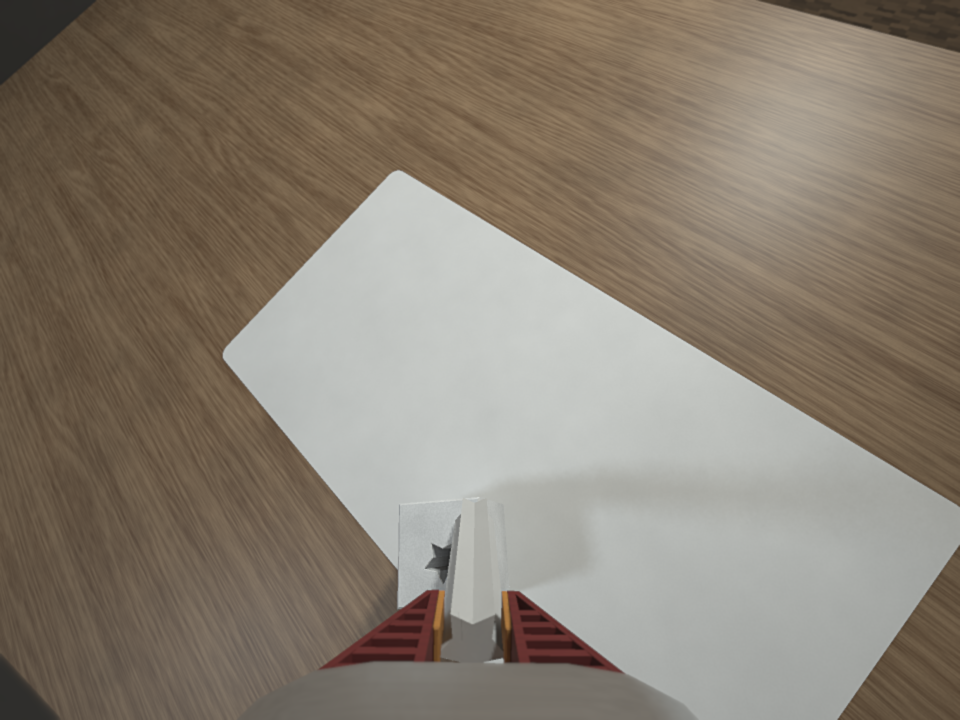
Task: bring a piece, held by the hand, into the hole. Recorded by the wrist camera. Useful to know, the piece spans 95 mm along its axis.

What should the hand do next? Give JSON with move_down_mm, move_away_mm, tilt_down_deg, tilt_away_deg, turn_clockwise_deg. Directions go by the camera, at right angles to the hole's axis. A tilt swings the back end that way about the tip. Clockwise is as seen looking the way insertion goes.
{"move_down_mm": 19.7, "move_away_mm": 15.8, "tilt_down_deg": -21, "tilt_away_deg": 16, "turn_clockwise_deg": -7}
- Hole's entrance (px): [443, 560]
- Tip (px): [474, 514]
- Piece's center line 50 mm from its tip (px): [473, 563]
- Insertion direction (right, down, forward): [0.27, 0.35, 0.90]
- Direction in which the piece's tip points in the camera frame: [-0.01, 0.01, 1.00]
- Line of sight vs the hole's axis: 20°
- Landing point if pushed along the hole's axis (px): [477, 514]
